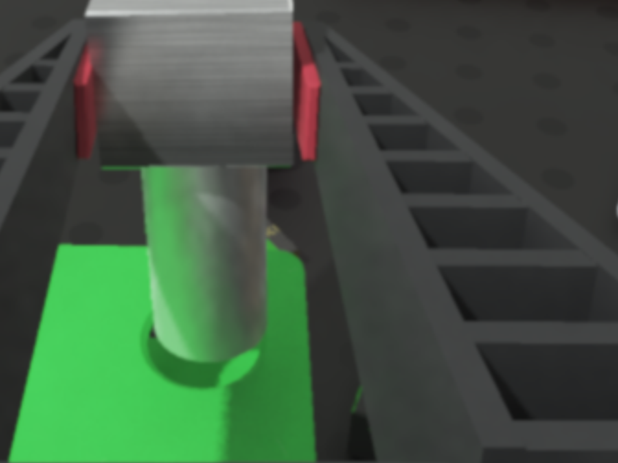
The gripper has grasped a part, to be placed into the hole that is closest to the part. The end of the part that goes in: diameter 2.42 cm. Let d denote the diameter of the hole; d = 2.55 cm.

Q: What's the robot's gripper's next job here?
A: Tilt the part's top 7° closer to the camera, pivoting on its lower end. Move the part 1.6 mm left and 5.7 mm farther from the camera. Then guide it straight in.
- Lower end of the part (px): (211, 320)
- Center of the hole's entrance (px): (203, 337)
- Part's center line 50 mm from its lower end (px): (200, 118)
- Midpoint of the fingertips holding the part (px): (197, 54)
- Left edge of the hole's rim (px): (147, 337)
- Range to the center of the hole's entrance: 22.6 cm
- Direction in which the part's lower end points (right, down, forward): [0.04, 0.89, 0.45]
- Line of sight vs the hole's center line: 40°
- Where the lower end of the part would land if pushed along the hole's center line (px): (211, 357)
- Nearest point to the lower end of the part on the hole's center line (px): (203, 300)
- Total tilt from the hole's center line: 7°
